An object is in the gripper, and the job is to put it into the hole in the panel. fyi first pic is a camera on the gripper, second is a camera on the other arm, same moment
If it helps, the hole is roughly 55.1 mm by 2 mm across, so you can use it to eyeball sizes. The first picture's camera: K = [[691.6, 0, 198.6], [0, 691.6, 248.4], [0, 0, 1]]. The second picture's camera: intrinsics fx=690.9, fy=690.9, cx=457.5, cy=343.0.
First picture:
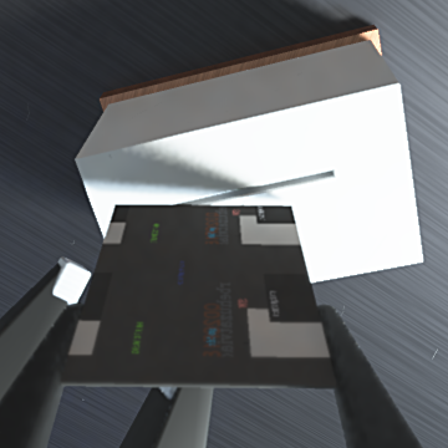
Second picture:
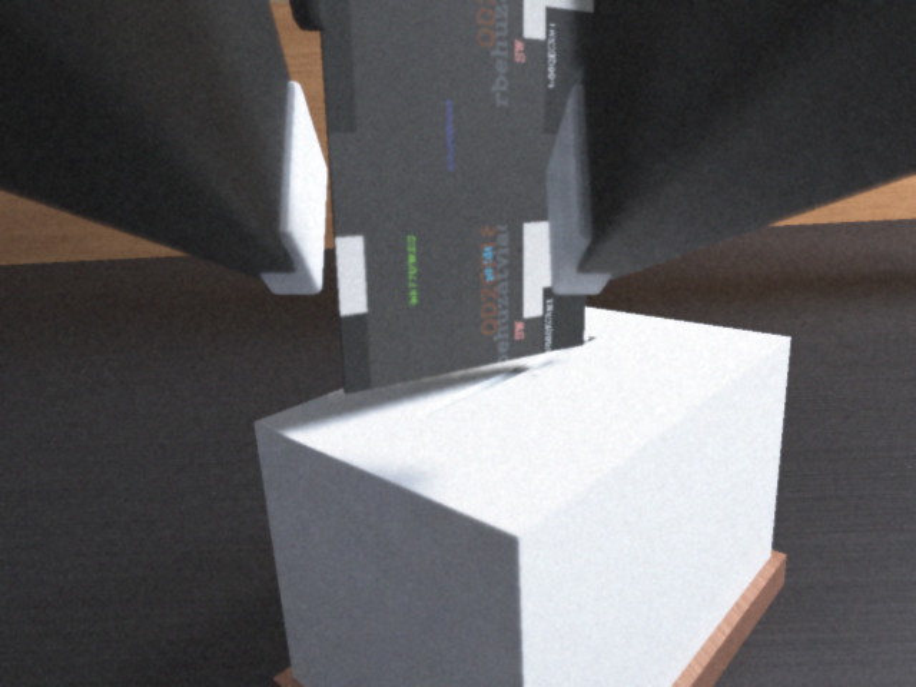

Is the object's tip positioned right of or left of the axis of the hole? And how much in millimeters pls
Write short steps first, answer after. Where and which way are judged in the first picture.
Tip at (203, 205), hole at (243, 192)
Gap along the axis ≈ 4.3 mm
Pushed straight in, it lands at (204, 199)
Its miss has a component of 38.6 px left
Scale that way ≈ 3.24 px/mm
Offset = 38.6 / 3.24 = 11.9 mm
=> 11.9 mm left
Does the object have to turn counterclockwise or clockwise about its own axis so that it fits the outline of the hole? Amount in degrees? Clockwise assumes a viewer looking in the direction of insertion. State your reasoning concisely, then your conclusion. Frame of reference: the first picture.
Across its tip, its midline runs from (119, 204) to (287, 206)
Matched to the hole, that would run from (123, 224) to (285, 186)
So it's rolled about 15° clockwise
=> 15° counterclockwise
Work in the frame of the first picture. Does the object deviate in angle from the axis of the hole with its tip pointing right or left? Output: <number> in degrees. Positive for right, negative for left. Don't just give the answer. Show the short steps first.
Tip at (203, 205)
50 mm back along its center line: (200, 290)
If it were straight, that would be at (189, 294)
The difference has a component of 10.8 px right
At about 4.13 px/mm, that's 10.8 / 4.13 = 2.6 mm
Its tail end leans asin(2.6 / 50) = 3° that way, so its tip points left
=> -3
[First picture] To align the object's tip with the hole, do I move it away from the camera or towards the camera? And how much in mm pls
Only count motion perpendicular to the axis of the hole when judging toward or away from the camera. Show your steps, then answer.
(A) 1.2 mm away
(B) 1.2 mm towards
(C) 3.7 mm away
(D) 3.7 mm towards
The first picture: tip at (203, 205), hole at (243, 192)
The second picture: tip at (476, 367), hole at (519, 370)
Let g be the gap along the axis, d the offset away from the first picture's camera, and s the offset to the right in the first picture
s ≈ -11.9 mm
In the first picture it looks 4.4 mm out along the axis: 0.41 g + 0.91 d + 0.06 s = 4.4
In the second picture it looks 0.8 mm out along the axis: 0.94 g - 0.28 d + 0.18 s = 0.8
Solving: g = 4.2 mm, d = 3.7 mm
=> D
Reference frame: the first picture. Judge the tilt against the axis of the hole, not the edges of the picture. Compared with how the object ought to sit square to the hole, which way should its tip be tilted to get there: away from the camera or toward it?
Toward it
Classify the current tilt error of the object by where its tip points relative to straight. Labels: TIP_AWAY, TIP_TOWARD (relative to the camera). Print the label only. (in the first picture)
TIP_AWAY
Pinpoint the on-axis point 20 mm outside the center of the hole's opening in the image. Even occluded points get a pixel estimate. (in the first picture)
(242, 221)
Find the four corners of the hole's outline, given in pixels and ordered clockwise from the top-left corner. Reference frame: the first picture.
(158, 207), (331, 170), (332, 176), (160, 213)
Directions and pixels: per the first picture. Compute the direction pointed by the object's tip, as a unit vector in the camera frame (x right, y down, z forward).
[0.02, -0.47, 0.88]
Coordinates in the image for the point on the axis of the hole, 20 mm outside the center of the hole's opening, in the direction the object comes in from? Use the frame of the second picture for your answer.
(516, 273)
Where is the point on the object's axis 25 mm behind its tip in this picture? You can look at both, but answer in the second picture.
(474, 234)
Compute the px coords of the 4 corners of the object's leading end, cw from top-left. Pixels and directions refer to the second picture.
(351, 391), (576, 345), (579, 346), (353, 393)
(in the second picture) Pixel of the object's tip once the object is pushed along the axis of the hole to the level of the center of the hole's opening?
(477, 388)
